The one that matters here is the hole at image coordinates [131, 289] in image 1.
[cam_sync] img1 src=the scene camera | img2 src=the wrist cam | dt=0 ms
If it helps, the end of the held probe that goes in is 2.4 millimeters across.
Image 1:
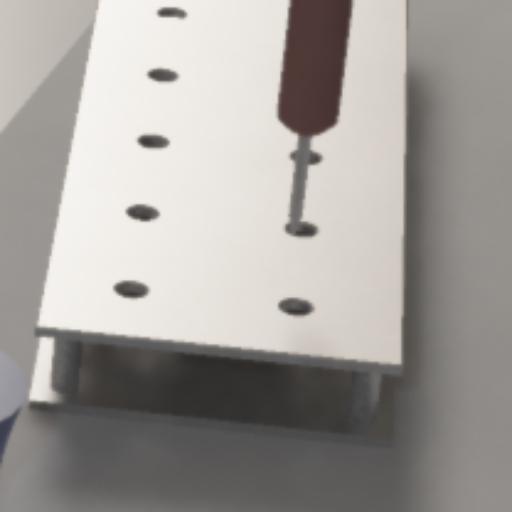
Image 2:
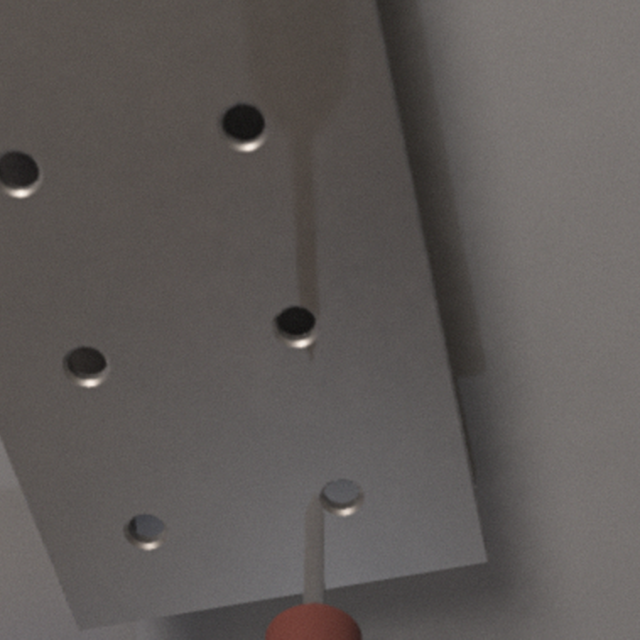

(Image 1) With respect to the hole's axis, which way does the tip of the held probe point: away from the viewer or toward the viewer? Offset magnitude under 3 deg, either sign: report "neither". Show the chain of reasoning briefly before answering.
Tip at [293, 234]
30 mm back along its center line: [312, 77]
If it were straight, that would be at [312, 77]
The difference has a component of 0.0 px toward the viewer
At about 2.59 px/mm, that's 0.0 / 2.59 = 0.0 mm
Its tail end leans asin(0.0 / 30) = 0° that way
Final answer: neither
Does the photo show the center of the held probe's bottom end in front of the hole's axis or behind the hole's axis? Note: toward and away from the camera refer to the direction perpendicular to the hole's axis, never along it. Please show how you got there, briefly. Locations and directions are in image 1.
Image 1: tip at [293, 234], hole at [131, 289]
Image 2: tip at [314, 494], hole at [145, 531]
Let g be the gap along the axis, d the offset away from image 1's camera, and s the offset to the right in image 1
s ≈ 26.5 mm
In image 1 it looks 12.0 mm out along the axis: 0.87 g + 0.49 d - 0.01 s = 12.0
In image 2 it looks -7.9 mm out along the axis: 0.69 g - 0.65 d - 0.31 s = -7.9
Solving: g = 9.0 mm, d = 9.1 mm
Final answer: behind
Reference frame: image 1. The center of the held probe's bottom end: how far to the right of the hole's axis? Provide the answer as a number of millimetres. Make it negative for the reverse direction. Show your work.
Tip at [293, 234], hole at [131, 289]
Gap along the axis ≈ 9.1 mm
Pushed straight in, it lands at [287, 280]
Its miss has a component of 154.4 px to the right
Scale that way ≈ 5.82 px/mm
Offset = 154.4 / 5.82 = 26.5 mm
Final answer: 26.5
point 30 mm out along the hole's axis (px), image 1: [146, 133]
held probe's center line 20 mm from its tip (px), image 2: [313, 621]
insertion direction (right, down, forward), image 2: [0.00, -0.37, 0.93]
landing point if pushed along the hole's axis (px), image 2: [315, 447]
